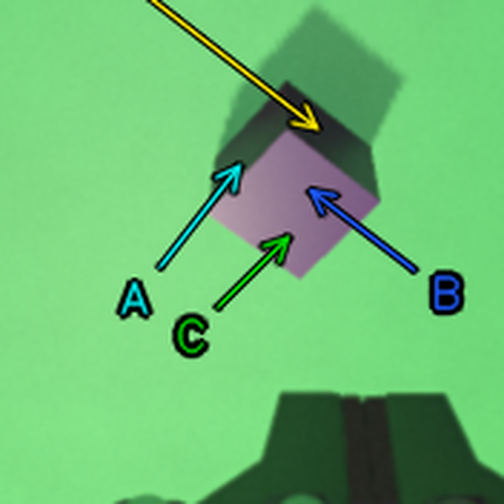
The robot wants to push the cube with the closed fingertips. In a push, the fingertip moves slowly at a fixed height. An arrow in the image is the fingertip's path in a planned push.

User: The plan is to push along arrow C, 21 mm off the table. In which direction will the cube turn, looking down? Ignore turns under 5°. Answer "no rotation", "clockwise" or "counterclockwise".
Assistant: counterclockwise
